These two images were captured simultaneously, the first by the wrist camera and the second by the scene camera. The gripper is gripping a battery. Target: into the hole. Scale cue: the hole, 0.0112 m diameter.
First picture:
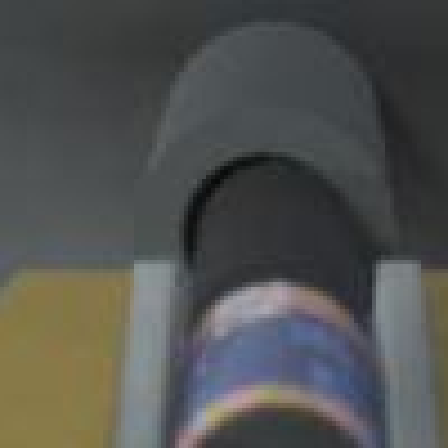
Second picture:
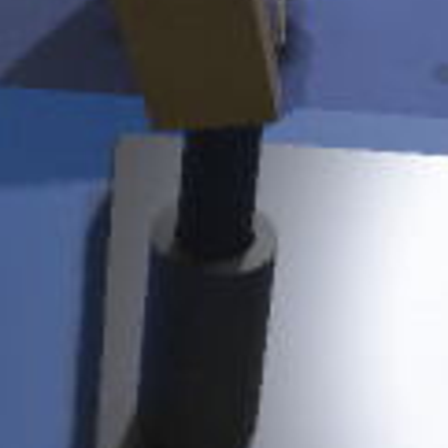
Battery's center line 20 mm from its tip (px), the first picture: (277, 335)
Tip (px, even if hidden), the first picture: (277, 238)
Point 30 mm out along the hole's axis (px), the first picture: (253, 389)

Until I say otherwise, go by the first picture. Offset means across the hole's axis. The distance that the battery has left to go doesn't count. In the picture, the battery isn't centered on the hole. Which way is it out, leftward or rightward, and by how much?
Rightward, 0.9 mm

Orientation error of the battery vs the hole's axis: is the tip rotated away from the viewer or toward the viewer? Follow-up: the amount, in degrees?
0°
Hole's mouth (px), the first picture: (264, 235)
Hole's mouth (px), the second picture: (214, 234)
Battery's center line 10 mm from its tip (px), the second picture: (218, 179)
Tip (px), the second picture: (213, 237)
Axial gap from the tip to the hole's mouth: 0.2 mm
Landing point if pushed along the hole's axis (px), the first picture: (277, 237)
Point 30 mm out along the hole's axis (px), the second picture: (232, 56)
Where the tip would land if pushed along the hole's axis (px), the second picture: (213, 238)
